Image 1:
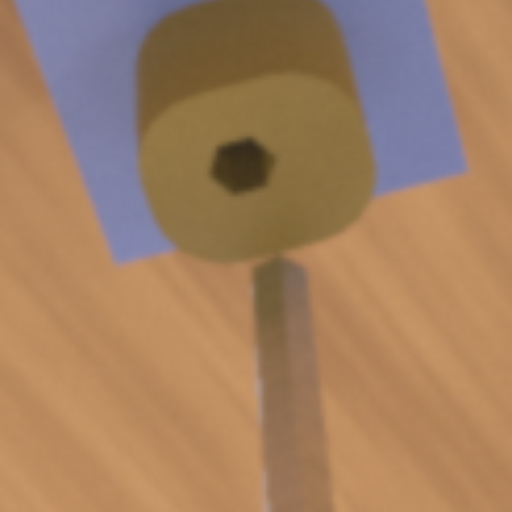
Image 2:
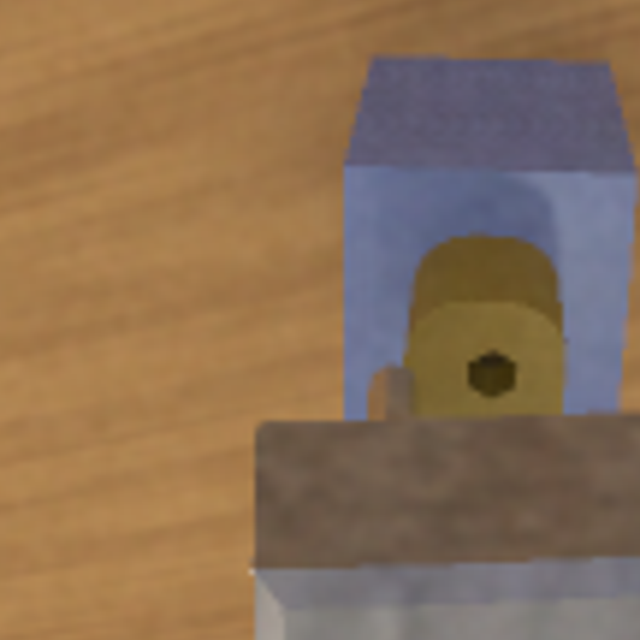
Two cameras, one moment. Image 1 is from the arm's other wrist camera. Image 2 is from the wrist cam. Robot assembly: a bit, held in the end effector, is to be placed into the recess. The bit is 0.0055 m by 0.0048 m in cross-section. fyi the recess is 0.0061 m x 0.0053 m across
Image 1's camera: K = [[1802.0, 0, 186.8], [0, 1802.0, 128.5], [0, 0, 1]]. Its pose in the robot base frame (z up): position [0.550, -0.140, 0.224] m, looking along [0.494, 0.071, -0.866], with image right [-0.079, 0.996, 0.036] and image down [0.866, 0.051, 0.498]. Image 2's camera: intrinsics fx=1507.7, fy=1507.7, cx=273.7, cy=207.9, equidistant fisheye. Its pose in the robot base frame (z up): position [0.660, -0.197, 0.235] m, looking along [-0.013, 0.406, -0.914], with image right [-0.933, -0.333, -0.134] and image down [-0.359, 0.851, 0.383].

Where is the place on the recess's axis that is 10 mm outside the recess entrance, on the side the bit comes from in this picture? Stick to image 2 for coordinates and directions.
(492,421)
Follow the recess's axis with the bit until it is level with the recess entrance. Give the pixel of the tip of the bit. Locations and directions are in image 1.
(275,262)
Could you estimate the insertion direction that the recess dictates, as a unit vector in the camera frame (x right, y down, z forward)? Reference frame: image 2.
[0.13, -0.38, 0.91]
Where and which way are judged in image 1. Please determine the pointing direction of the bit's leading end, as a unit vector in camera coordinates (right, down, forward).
[0.00, -0.47, 0.88]
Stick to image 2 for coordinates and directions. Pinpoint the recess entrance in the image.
(492,375)
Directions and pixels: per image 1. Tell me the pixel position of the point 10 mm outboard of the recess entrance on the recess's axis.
(250,229)
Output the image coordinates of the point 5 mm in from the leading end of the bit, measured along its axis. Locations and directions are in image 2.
(393,406)
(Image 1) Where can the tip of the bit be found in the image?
(278,278)
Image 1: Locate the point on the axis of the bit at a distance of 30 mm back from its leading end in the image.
(298,499)
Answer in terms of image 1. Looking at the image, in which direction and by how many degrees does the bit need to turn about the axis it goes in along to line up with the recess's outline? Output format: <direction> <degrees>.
clockwise 12.4
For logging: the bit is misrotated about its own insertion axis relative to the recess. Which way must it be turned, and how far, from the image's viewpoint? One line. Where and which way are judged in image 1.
clockwise 12.4 degrees
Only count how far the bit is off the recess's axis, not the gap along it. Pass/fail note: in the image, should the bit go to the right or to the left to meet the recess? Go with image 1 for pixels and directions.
To the left
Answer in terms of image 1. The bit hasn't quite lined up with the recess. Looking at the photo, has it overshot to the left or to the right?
It has overshot to the right.
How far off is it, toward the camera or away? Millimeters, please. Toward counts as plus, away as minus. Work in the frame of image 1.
-10.4 mm
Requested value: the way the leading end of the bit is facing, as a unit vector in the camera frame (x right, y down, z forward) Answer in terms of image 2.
[0.09, -0.36, 0.93]
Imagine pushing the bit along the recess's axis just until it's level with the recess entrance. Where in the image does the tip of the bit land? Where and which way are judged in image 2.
(395,372)
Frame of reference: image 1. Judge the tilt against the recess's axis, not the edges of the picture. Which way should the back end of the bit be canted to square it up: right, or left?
It should be canted right.
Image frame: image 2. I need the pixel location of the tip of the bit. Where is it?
(394,383)
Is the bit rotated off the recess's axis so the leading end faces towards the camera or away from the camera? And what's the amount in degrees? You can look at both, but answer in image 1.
Away, 2.2 degrees
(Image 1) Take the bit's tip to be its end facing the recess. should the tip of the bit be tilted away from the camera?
no
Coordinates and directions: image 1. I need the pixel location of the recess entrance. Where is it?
(242,166)
